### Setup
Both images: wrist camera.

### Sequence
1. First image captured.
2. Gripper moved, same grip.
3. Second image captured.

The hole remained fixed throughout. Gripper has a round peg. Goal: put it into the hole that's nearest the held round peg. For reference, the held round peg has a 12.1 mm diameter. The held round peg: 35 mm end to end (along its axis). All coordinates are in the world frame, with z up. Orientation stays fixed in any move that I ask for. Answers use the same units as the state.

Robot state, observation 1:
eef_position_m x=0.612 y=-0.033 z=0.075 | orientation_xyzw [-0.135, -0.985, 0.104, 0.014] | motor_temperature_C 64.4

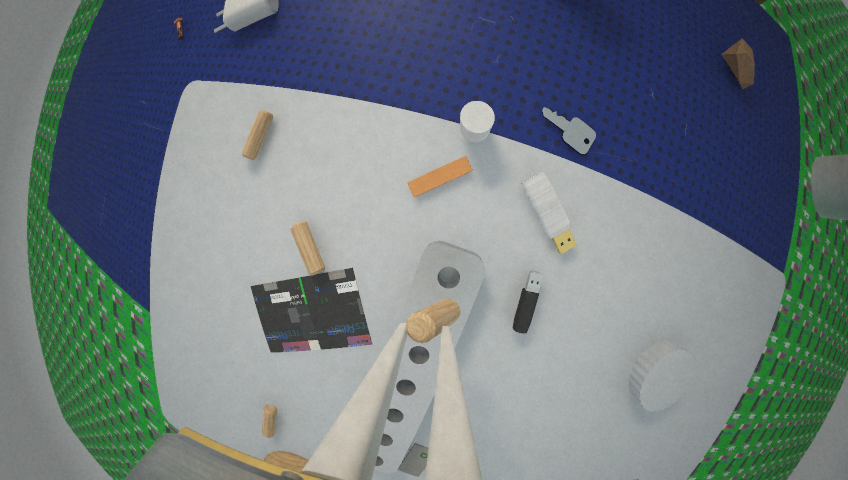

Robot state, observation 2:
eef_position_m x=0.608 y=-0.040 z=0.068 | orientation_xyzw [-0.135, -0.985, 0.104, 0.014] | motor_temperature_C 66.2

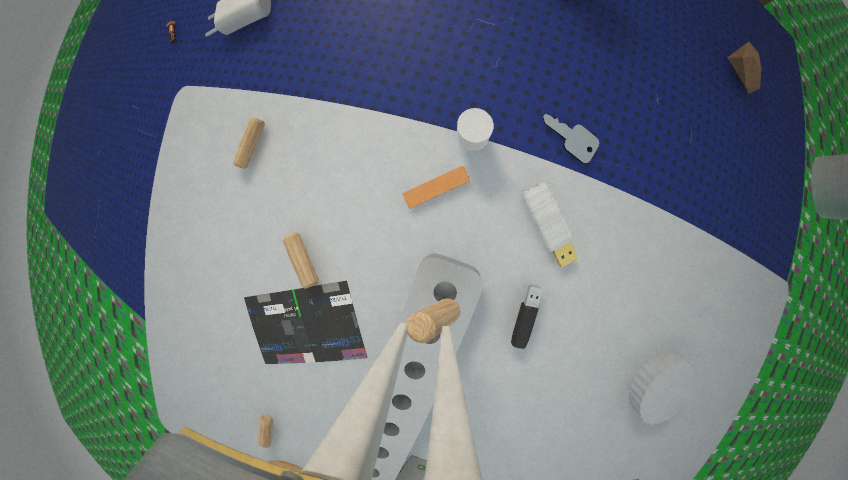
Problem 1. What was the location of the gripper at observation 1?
x=0.612 y=-0.033 z=0.075
